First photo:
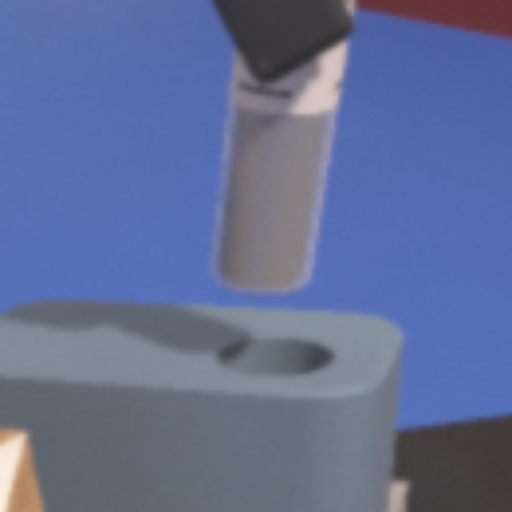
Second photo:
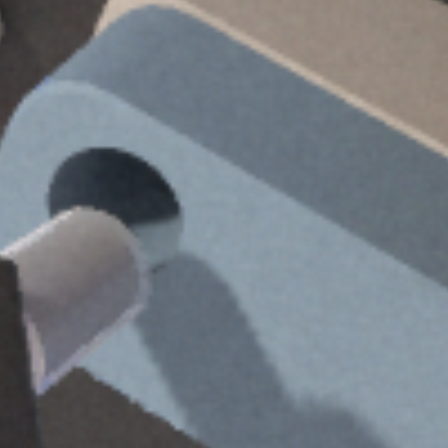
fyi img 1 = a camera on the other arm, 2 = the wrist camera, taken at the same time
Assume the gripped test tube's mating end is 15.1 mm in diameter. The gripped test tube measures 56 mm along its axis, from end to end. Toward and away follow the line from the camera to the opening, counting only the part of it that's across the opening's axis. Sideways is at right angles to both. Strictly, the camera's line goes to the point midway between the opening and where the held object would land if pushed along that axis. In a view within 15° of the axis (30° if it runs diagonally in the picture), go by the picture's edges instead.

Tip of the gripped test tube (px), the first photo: (258, 280)
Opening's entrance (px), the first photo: (274, 356)
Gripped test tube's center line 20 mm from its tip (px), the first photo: (276, 150)
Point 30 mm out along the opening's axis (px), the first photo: (282, 161)
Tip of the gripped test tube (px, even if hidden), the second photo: (96, 266)
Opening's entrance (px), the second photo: (114, 213)
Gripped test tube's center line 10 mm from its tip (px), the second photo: (57, 294)
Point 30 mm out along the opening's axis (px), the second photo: (12, 325)
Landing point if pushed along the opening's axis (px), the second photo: (134, 222)
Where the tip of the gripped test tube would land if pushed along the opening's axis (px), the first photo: (256, 356)

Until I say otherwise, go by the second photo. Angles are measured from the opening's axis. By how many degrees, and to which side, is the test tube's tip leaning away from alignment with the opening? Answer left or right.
7 degrees, right

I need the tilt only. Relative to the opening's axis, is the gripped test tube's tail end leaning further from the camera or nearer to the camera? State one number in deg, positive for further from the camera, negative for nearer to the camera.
-3

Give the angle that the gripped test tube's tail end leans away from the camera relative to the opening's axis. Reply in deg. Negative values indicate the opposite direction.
-3

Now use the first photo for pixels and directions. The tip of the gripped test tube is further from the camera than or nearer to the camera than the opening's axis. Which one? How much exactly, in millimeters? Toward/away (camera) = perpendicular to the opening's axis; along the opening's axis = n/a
0 mm
